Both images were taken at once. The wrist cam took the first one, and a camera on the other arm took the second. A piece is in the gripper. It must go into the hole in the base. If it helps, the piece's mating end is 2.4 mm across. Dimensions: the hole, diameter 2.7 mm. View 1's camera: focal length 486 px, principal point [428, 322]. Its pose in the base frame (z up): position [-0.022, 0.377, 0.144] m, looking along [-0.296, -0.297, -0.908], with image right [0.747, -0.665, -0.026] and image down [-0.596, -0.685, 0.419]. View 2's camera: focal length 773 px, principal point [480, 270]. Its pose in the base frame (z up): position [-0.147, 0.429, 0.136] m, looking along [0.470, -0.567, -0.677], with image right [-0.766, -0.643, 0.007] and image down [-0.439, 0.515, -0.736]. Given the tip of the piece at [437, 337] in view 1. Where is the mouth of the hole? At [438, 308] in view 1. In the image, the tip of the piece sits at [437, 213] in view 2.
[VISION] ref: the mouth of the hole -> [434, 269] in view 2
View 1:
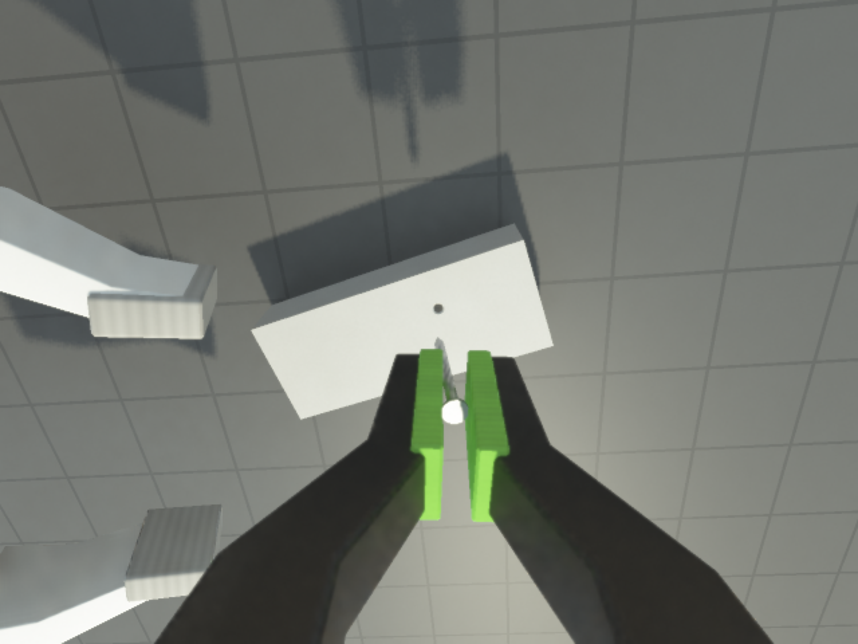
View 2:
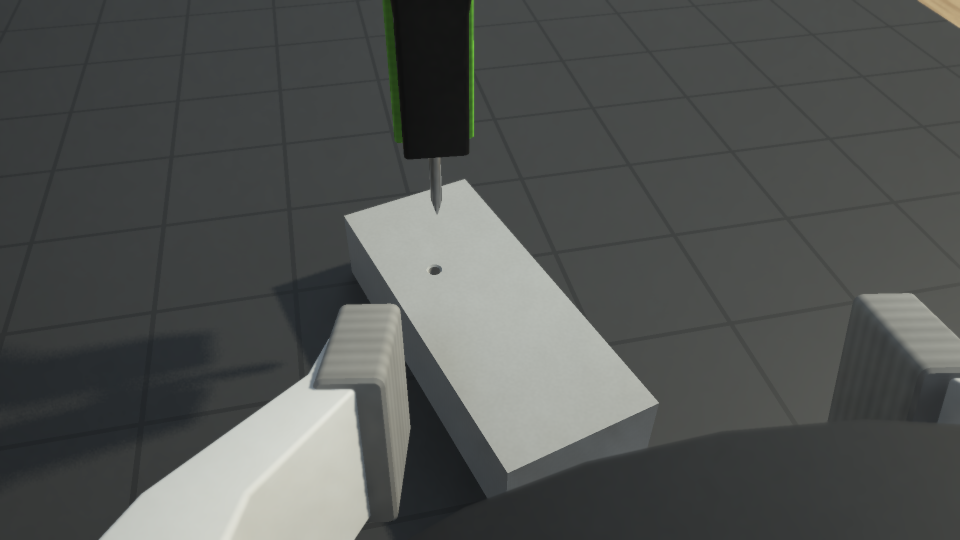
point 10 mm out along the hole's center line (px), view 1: [437, 323]
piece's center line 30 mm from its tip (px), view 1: [453, 406]
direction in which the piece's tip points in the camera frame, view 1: [-0.09, -0.42, 0.90]
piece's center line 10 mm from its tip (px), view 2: [435, 172]
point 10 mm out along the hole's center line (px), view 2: [432, 235]
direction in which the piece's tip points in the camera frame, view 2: [0.01, 0.81, 0.59]
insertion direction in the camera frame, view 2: [-0.01, 0.74, 0.68]
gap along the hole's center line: 15.8 mm
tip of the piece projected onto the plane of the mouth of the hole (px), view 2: [439, 269]
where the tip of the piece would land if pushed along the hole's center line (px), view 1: [438, 312]
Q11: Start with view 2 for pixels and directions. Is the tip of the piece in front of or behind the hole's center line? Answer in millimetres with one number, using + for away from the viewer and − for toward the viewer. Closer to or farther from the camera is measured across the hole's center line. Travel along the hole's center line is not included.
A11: 0.1
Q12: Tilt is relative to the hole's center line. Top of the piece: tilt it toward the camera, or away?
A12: Toward
